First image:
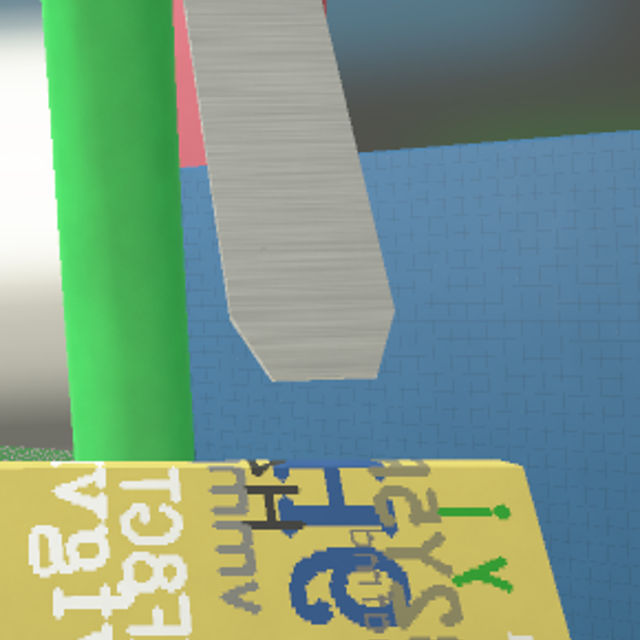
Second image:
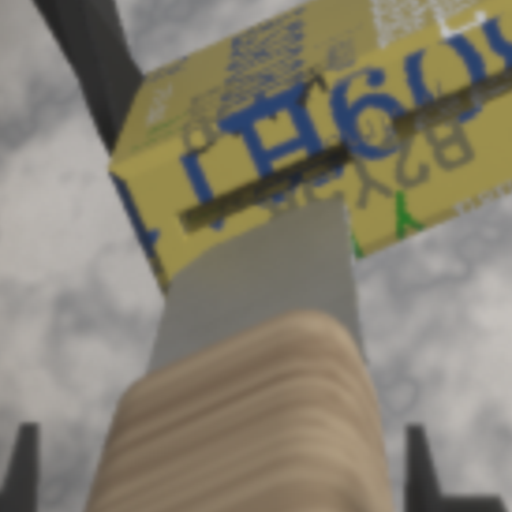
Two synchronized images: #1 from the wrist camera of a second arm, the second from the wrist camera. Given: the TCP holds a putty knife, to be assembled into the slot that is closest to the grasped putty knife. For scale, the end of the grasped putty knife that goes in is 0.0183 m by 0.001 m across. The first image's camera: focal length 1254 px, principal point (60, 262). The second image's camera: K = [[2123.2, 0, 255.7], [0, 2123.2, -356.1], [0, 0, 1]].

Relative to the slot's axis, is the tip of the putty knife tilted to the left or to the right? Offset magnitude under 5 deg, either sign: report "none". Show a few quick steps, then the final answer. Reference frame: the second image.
Tip at (261, 226)
50 mm back along its center line: (251, 346)
If it were straight, that would be at (247, 392)
The difference has a component of 3.6 px to the right
At about 12.81 px/mm, that's 3.6 / 12.81 = 0.3 mm
Its tail end leans asin(0.3 / 50) = 0° that way
So: none

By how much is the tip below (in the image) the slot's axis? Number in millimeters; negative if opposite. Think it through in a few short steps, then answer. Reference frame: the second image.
Tip at (261, 226), slot at (264, 189)
Gap along the axis ≈ 14.0 mm
Pushed straight in, it lands at (264, 193)
Its miss has a component of 4.1 px toward the bottom of the picture
Scale that way ≈ 9.28 px/mm
Offset = 4.1 / 9.28 = 0.4 mm
So: +0.4

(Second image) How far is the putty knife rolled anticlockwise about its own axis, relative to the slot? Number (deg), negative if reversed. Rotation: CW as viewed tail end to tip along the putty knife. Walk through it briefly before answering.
Across its tip, its midline runs from (210, 249) to (312, 204)
Matched to the slot, that would run from (210, 249) to (312, 204)
So it's rolled about 0°
So: 0

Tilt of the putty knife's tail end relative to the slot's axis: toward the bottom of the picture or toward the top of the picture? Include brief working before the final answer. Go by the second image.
Tip at (261, 226)
50 mm back along its center line: (251, 346)
If it were straight, that would be at (247, 392)
The difference has a component of 45.8 px toward the top of the picture
At about 12.88 px/mm, that's 45.8 / 12.88 = 3.6 mm
Its tail end leans asin(3.6 / 50) = 4° that way, so its tip points toward the bottom of the picture
So: up
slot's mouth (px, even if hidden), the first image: (342, 494)
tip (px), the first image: (324, 378)
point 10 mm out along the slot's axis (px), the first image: (328, 408)
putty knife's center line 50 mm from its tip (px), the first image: (260, 41)
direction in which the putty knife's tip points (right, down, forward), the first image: [0.05, 0.82, -0.57]
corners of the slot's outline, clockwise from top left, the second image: (176, 215), (343, 141), (353, 162), (186, 236)
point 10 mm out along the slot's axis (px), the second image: (263, 212)
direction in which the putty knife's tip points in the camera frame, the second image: [0.02, 0.09, 1.00]
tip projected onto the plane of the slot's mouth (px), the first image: (344, 496)
